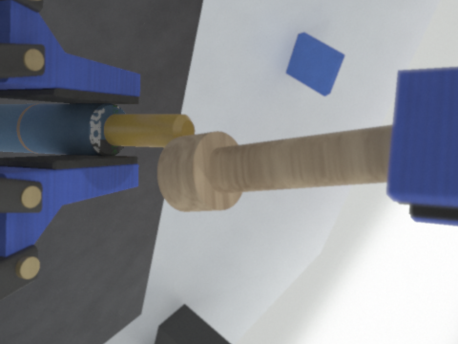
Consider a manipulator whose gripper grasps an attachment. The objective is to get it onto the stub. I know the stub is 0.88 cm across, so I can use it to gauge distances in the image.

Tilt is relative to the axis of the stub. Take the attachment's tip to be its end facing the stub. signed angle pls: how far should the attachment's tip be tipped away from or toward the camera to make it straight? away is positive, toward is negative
-8.9°

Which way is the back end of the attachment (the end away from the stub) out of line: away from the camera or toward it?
Toward it

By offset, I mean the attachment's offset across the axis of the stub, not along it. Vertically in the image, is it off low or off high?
Low

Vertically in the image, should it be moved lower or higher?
Higher

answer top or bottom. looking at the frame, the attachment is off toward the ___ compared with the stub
bottom

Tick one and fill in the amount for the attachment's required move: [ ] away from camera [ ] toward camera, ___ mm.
Away from camera, 2.8 mm

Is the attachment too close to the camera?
Yes.

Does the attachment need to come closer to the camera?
No.

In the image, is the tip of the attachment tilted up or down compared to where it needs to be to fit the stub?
down

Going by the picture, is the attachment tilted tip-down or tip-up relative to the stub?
tip-down
